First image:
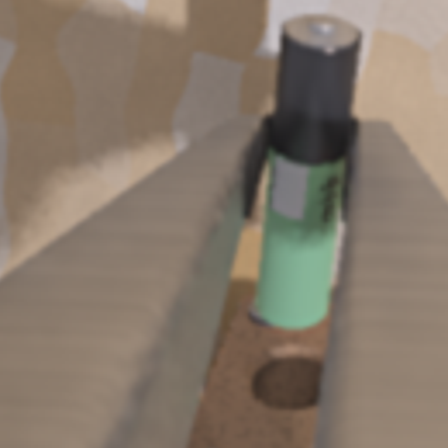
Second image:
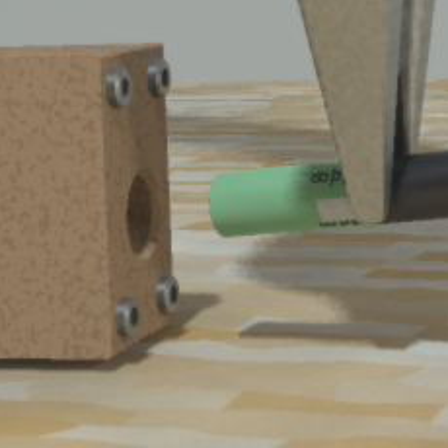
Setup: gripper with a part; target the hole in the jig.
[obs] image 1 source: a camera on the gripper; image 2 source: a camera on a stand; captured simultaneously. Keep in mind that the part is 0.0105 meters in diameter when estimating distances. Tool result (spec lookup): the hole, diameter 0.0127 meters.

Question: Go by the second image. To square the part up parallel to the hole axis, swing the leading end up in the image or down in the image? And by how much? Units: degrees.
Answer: up, 5°

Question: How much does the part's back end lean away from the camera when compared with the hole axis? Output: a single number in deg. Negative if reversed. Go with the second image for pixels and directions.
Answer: -7

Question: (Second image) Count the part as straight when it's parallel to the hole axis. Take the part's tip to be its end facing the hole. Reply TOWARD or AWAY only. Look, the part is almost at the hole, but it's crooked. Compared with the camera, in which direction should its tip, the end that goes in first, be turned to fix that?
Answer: TOWARD

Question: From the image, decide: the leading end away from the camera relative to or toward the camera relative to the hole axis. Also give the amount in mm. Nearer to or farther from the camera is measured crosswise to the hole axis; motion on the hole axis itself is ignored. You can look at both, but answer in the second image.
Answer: toward, 0.2 mm
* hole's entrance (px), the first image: (293, 376)
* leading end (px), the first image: (291, 305)
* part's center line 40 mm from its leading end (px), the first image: (318, 57)
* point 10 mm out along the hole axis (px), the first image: (293, 319)
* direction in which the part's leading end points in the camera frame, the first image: [-0.12, 0.90, 0.42]
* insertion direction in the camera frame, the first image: [-0.03, 0.95, 0.32]
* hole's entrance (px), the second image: (143, 214)
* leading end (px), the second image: (221, 205)
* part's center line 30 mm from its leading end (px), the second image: (395, 189)
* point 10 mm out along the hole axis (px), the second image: (202, 213)
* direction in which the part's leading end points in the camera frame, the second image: [-0.94, 0.12, 0.32]
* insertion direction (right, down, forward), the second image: [-0.98, 0.03, 0.22]
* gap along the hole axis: 13.3 mm
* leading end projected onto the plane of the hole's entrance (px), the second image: (143, 205)
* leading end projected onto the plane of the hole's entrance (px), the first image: (291, 382)

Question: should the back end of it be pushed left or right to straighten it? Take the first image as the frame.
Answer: left

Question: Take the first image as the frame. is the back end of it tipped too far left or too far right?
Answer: right
